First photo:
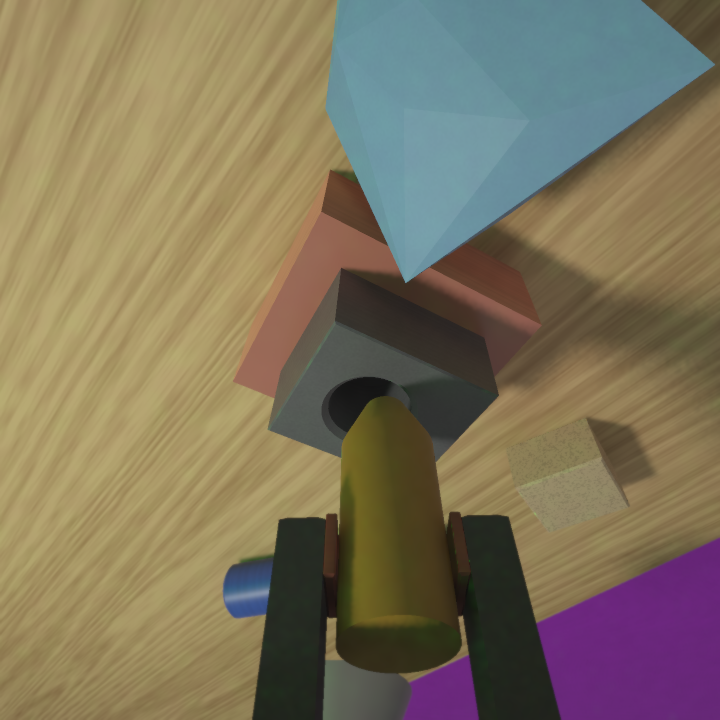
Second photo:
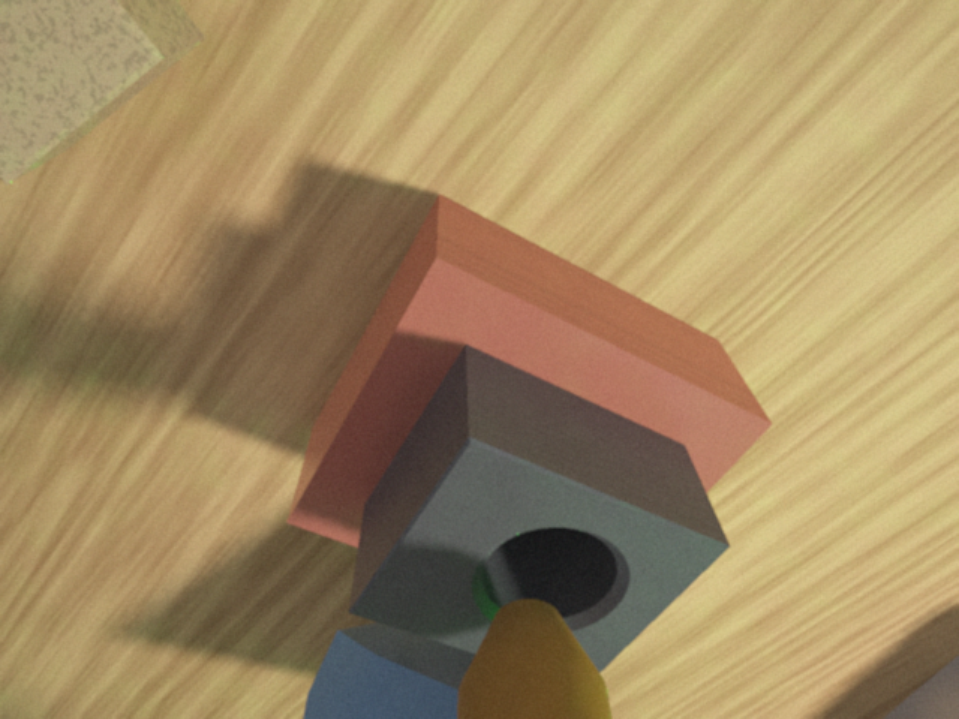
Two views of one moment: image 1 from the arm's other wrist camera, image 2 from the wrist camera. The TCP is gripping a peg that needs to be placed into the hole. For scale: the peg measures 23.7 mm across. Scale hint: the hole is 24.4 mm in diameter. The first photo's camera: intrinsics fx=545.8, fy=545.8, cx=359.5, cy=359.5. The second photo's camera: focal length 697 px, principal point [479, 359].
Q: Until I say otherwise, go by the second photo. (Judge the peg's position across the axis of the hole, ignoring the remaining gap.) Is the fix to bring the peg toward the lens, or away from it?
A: Toward the lens, 3.9 mm.
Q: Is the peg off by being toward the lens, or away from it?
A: Away from the lens, 3.9 mm.
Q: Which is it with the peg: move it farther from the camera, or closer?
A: Move it closer to the camera, 3.9 mm.
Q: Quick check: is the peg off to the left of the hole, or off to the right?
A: It's off to the left.
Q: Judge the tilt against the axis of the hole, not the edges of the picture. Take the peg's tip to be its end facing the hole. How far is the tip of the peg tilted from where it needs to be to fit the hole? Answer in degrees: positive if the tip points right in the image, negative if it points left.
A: +2°
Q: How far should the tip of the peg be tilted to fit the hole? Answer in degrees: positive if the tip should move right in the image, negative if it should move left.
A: -2°
